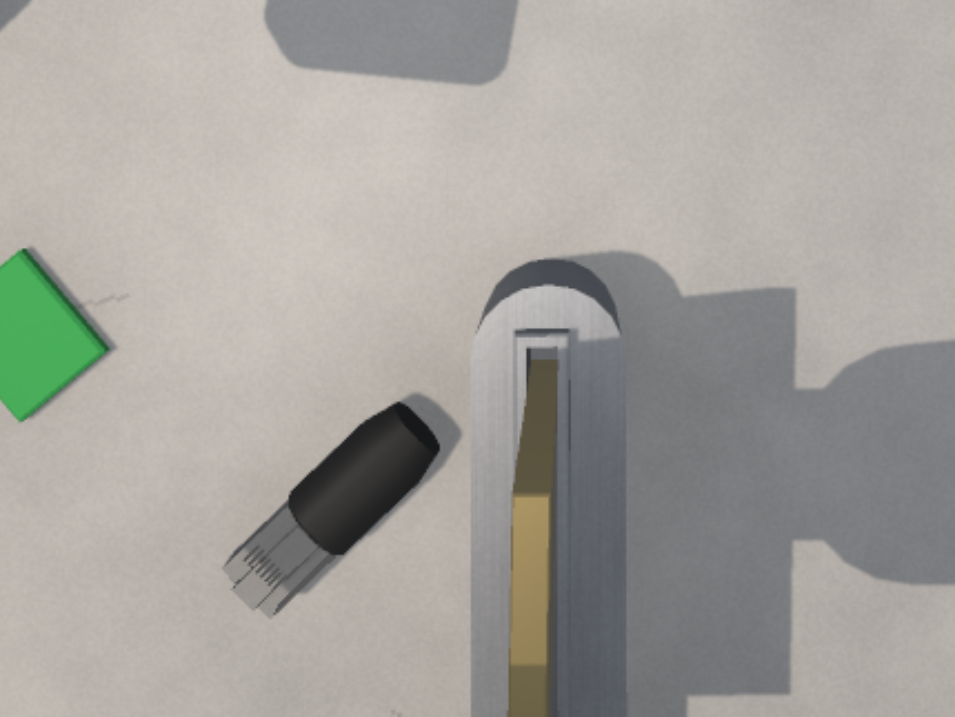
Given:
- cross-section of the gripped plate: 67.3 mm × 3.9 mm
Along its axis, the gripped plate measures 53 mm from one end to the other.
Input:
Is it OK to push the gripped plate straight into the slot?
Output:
Yes. It's lined up and straight, so push it straight in.
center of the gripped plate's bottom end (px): (540, 591)
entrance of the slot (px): (542, 574)
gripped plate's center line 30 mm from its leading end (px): (533, 706)
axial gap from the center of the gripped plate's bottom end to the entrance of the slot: 5.0 mm
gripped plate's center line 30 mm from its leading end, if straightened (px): (534, 706)
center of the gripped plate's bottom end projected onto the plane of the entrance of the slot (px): (541, 576)
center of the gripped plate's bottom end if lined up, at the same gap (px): (541, 589)
